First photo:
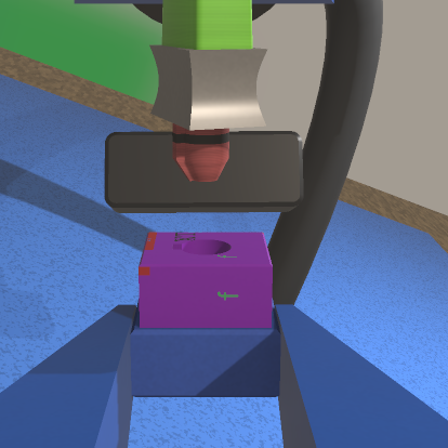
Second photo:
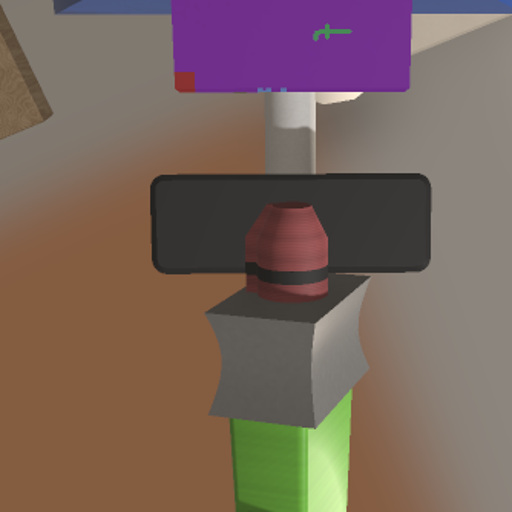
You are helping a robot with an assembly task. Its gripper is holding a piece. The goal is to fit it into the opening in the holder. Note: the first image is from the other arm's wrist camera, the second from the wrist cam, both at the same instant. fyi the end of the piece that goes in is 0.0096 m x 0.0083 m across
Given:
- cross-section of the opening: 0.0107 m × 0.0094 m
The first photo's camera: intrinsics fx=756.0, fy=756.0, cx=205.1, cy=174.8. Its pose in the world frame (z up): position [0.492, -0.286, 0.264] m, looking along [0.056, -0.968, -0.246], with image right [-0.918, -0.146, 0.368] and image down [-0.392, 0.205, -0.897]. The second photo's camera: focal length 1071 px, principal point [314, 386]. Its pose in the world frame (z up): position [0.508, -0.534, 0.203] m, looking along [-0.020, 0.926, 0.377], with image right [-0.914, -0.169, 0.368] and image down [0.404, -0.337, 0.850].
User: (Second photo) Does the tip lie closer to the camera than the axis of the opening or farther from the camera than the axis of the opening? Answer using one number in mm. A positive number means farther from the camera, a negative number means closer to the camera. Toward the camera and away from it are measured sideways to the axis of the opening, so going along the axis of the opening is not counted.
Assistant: 4.6

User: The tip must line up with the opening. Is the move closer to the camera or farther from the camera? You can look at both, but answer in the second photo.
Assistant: Closer

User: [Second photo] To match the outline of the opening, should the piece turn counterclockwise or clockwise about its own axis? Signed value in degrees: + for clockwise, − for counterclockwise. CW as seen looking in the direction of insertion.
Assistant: 20.1

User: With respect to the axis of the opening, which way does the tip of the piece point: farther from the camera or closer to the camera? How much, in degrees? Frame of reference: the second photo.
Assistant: 0.0 degrees

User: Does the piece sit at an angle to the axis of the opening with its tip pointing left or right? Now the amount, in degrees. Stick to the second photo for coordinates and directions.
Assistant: 0.0 degrees
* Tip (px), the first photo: [204, 179]
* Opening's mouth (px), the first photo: [205, 246]
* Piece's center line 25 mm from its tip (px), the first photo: [204, 31]
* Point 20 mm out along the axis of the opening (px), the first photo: [205, 138]
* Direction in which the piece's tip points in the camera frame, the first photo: [0.00, 0.98, 0.21]
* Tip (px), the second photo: [292, 205]
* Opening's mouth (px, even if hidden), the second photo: [292, 84]
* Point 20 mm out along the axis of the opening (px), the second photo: [293, 269]
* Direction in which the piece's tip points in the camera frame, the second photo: [0.00, -0.94, -0.34]
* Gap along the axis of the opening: 13.7 mm
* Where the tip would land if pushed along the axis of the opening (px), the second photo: [291, 81]
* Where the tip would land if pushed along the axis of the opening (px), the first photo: [204, 254]

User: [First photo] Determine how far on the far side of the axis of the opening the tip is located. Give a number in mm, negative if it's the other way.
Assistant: -4.6
